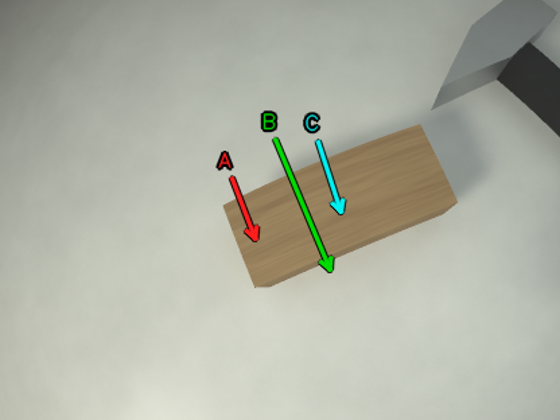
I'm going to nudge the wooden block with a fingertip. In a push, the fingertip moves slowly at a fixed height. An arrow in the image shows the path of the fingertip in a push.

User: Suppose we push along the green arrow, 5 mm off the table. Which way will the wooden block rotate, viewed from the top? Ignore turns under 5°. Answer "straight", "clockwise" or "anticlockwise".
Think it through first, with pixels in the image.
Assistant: The push goes from [275, 139] to [330, 269].
In the image, it goes mostly down.
The center of mass is at [340, 207].
The push's line passes left of the center of mass.
Pushing down, left of the center of mass, turns it counterclockwise.
Answer: anticlockwise
